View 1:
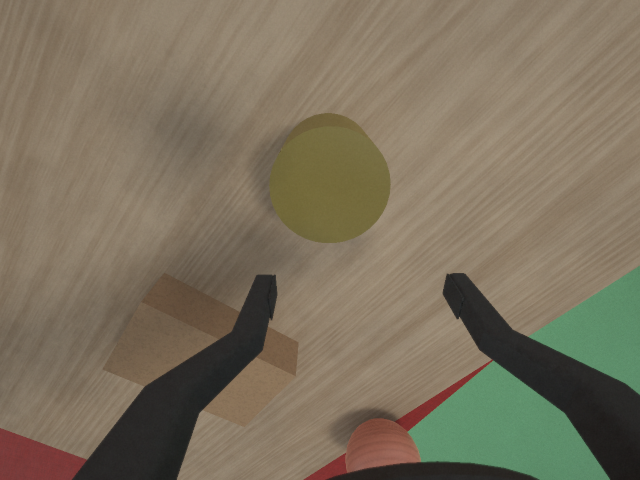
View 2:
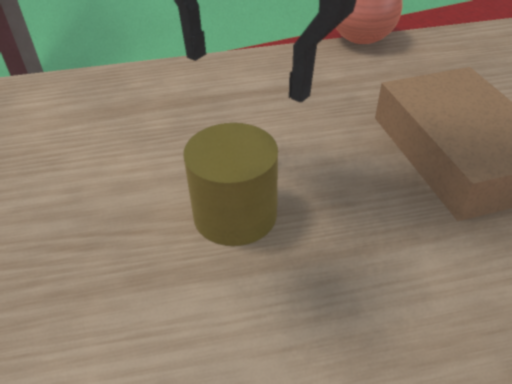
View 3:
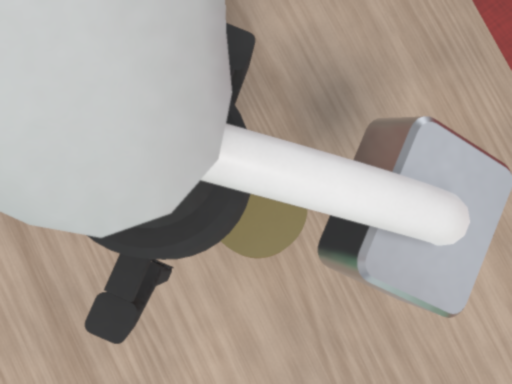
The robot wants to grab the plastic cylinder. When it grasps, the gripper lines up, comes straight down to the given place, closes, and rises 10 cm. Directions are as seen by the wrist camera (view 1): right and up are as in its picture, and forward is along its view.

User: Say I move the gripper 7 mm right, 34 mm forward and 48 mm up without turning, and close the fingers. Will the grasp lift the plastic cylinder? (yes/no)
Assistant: no
